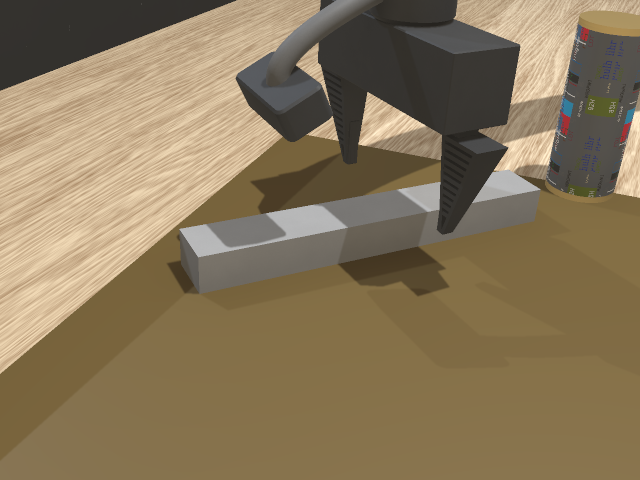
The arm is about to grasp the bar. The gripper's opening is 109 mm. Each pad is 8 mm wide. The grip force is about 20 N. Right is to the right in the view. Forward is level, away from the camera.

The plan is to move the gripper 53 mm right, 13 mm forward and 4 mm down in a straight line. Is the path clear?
Yes
